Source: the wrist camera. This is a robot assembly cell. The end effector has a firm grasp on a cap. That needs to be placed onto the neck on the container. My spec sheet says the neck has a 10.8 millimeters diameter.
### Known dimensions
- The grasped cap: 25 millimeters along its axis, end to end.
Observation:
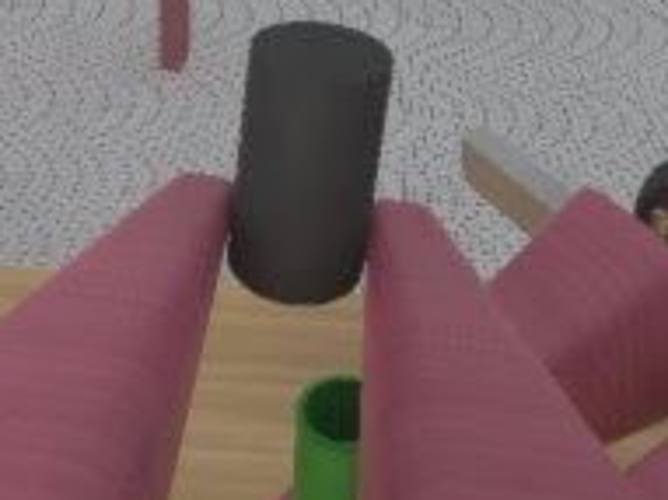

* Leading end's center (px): (294, 261)
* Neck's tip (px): (346, 409)
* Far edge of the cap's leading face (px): (297, 221)
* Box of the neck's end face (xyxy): [295, 372, 397, 450]
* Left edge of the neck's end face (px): (295, 408)
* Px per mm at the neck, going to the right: 9.5
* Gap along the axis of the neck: 13.0 mm
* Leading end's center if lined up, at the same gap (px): (348, 301)
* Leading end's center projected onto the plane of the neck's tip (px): (293, 365)
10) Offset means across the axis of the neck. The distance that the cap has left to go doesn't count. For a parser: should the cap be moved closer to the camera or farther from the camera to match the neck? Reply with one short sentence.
It should be moved closer to the camera.
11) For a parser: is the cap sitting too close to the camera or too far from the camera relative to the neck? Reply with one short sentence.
It is too far from the camera.
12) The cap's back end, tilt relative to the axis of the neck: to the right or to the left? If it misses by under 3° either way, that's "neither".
Right
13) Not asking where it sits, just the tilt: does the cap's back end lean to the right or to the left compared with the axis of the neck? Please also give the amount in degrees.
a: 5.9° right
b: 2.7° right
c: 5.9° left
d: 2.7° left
a
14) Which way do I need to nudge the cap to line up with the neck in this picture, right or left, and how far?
Right, 5.7 mm
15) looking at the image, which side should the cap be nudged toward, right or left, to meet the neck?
right
